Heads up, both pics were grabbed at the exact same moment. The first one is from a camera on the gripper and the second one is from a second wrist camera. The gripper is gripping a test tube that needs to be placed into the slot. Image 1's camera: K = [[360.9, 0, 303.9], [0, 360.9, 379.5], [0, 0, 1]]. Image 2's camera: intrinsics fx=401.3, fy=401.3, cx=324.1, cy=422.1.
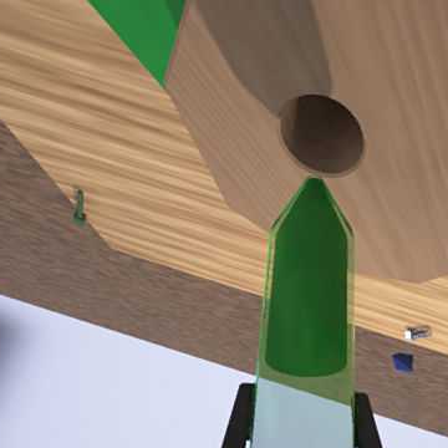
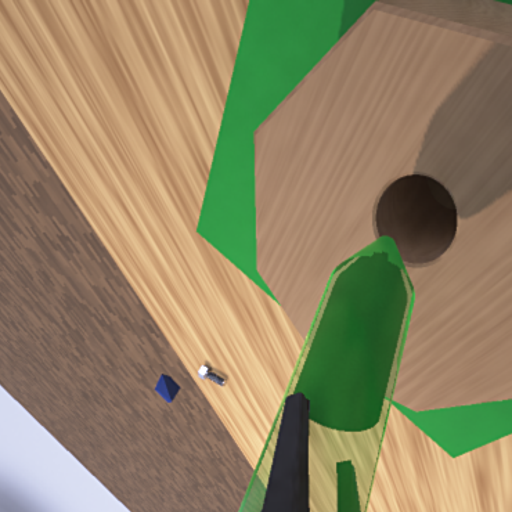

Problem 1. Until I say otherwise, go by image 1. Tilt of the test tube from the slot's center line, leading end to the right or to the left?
Left
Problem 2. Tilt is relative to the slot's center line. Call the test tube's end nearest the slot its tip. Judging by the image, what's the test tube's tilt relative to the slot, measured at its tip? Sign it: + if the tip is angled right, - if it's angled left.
-13°
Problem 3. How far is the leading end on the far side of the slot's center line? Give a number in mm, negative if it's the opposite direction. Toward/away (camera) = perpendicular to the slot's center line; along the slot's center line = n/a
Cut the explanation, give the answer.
6
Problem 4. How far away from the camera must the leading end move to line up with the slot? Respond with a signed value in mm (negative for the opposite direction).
-6
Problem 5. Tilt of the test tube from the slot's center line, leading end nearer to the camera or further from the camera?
Further
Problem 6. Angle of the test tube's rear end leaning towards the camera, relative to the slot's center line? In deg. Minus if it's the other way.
11
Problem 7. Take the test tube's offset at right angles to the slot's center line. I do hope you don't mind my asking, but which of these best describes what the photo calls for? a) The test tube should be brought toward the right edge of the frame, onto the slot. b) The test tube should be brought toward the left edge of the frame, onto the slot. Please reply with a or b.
b
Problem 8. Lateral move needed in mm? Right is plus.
-3 mm
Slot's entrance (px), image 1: [320, 140]
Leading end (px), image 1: [314, 183]
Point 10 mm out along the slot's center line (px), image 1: [311, 165]
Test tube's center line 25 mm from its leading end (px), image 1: [311, 243]
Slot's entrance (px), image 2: [413, 223]
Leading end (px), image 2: [385, 245]
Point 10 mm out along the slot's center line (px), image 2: [402, 235]
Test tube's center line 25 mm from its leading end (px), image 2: [369, 297]
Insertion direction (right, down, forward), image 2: [0.49, -0.67, 0.56]
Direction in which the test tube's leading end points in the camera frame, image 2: [0.26, -0.84, 0.48]
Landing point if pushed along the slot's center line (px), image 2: [398, 231]
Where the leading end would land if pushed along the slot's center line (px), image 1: [323, 157]
